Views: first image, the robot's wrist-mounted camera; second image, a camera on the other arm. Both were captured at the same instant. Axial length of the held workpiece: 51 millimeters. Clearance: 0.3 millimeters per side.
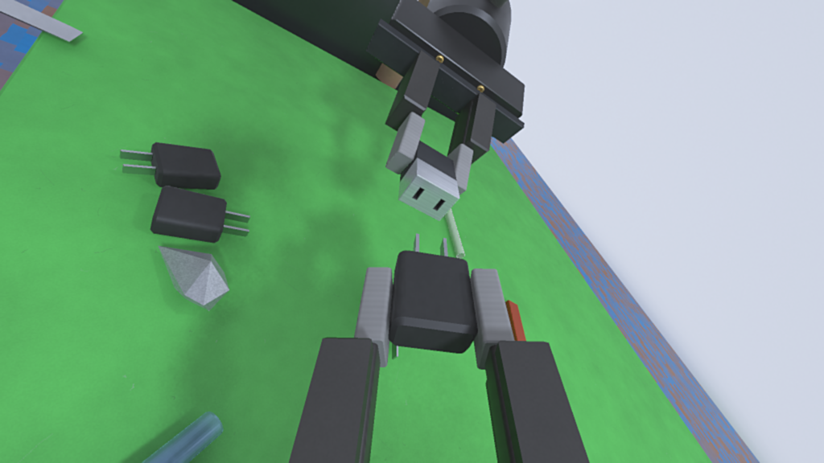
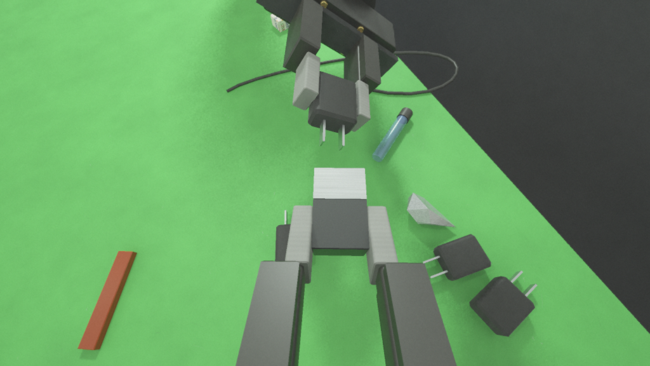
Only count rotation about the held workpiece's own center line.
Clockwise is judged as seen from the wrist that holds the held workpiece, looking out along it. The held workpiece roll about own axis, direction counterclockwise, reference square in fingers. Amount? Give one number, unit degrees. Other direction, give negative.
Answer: -11

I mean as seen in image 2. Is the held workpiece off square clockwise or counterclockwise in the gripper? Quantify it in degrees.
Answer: Counterclockwise, 11°

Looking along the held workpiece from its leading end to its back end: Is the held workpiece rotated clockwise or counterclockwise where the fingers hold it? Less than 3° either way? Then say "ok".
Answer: Counterclockwise

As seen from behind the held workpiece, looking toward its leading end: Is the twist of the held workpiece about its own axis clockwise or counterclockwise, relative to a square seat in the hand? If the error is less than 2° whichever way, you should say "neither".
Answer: Clockwise
